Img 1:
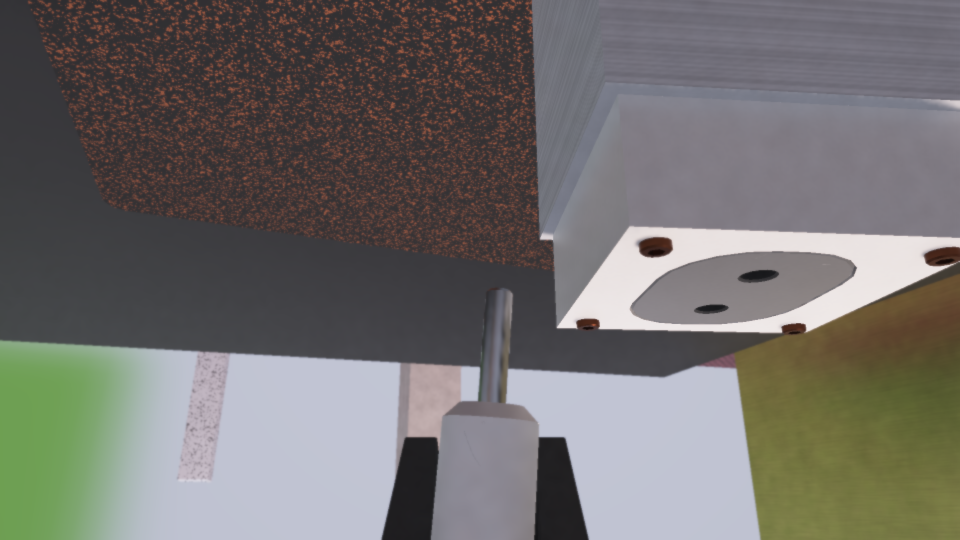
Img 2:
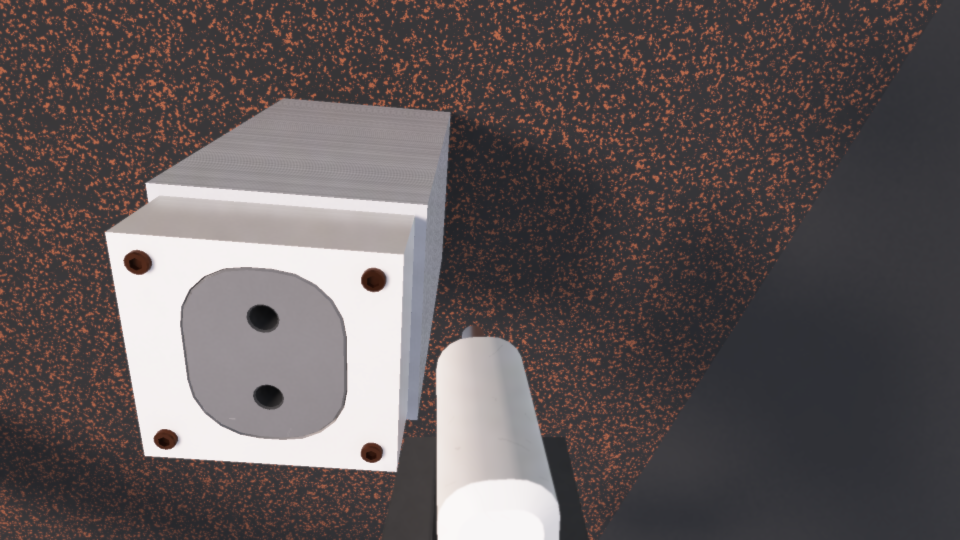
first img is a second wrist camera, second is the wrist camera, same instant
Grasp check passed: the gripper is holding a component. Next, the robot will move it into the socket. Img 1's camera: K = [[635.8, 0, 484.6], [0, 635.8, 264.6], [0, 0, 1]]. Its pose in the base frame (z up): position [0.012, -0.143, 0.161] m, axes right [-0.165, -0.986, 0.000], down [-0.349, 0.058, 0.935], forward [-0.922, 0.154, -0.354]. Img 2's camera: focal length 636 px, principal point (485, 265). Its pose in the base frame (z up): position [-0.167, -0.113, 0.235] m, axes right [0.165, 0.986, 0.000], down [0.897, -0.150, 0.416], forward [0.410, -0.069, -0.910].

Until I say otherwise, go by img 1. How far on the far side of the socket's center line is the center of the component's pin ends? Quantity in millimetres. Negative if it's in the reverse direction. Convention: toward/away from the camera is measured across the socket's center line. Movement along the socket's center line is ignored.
-11.2
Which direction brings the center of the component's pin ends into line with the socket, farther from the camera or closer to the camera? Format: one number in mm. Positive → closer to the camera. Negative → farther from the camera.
-11.2
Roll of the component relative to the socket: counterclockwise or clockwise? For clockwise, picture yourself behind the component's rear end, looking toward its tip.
Counterclockwise
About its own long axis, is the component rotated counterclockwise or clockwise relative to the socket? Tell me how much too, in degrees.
Counterclockwise, 5°
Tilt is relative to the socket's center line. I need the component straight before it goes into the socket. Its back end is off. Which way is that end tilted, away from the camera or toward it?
Away from the camera.
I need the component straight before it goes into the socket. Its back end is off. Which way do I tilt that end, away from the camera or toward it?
Toward the camera.
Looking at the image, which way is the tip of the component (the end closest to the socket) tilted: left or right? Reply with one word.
right
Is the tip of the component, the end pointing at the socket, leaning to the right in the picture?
Yes
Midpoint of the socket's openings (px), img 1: (732, 294)
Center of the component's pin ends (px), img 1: (498, 305)
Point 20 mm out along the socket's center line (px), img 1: (749, 406)
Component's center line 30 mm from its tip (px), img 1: (486, 484)
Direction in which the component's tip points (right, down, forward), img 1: [0.07, -0.95, 0.31]
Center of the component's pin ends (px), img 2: (473, 376)
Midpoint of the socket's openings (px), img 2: (265, 359)
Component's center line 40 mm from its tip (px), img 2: (489, 523)
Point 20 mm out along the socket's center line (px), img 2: (230, 421)
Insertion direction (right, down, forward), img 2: [0.00, -0.42, 0.91]
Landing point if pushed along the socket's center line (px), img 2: (473, 368)
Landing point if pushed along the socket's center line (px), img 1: (498, 290)
